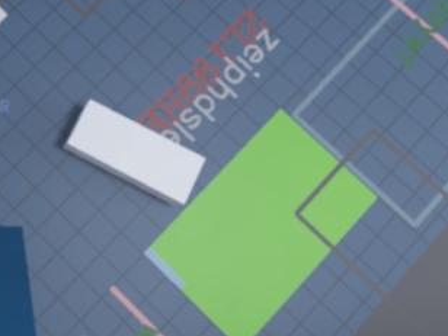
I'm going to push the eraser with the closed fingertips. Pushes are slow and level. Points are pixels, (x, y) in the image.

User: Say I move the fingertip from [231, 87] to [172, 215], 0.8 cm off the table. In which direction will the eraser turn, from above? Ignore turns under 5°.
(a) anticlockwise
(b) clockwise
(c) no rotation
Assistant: b
